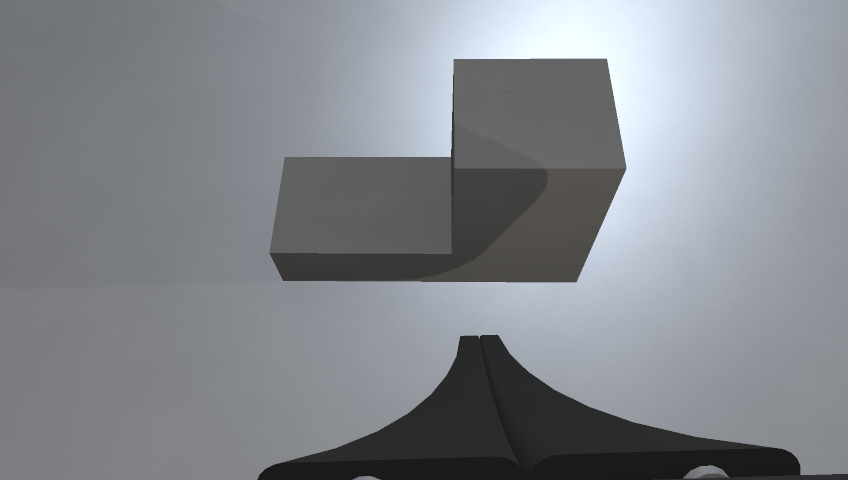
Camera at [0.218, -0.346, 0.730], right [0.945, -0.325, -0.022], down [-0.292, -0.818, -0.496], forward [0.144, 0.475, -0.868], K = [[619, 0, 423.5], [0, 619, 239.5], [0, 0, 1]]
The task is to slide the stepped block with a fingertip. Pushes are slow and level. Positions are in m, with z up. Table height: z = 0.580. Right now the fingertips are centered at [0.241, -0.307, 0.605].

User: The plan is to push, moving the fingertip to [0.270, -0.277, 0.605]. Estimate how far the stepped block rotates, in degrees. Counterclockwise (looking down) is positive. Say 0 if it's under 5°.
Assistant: 17

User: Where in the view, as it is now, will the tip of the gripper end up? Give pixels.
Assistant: [545, 199]

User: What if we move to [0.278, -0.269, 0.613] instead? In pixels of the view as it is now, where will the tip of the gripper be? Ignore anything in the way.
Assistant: [567, 145]

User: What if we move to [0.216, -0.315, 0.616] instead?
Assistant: [369, 414]

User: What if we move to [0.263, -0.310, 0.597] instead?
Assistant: [572, 345]

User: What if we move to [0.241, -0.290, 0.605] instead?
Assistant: [450, 282]
